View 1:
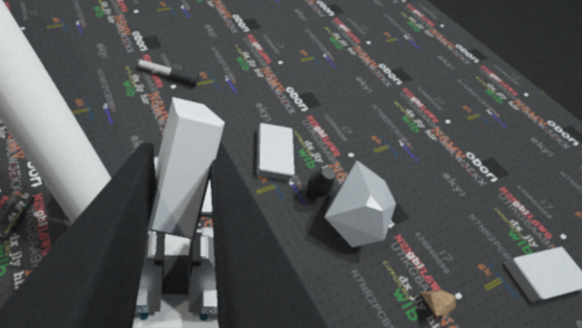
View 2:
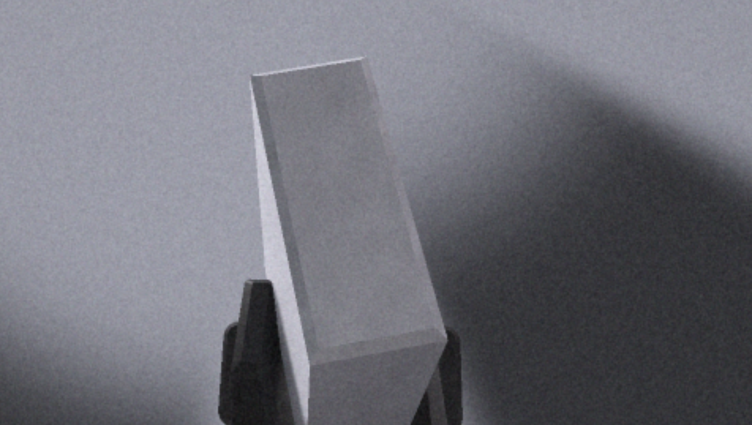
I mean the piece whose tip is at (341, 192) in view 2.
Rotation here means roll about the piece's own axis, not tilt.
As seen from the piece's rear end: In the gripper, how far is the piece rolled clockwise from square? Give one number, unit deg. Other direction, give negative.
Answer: 15
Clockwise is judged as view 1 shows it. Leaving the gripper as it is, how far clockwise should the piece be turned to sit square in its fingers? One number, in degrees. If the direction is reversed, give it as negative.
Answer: -15
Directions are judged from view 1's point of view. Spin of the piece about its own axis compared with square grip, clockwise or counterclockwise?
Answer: clockwise
